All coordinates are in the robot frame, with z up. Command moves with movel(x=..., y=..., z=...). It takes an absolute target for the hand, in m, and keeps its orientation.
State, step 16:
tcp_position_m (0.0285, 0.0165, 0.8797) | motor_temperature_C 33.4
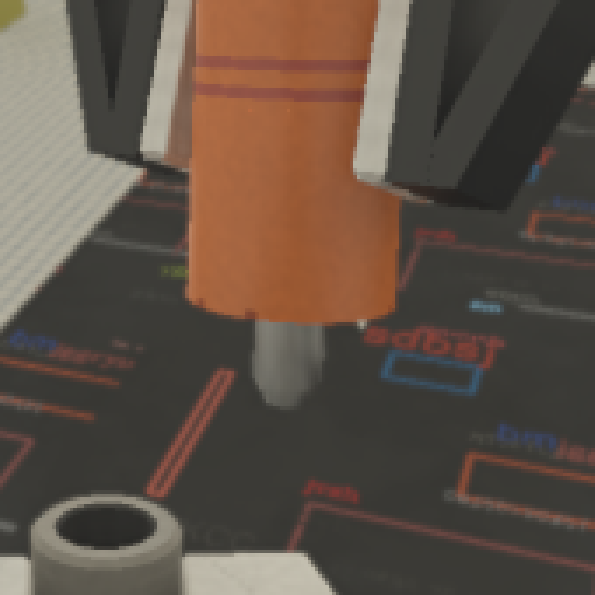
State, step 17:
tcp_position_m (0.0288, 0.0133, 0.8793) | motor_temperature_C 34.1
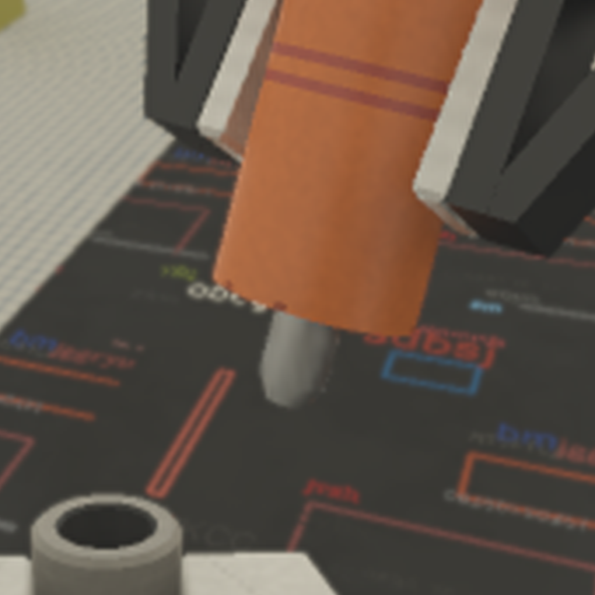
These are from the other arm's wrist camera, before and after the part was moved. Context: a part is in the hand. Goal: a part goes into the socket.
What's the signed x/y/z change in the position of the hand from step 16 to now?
(0.0003, -0.0032, -0.0004)
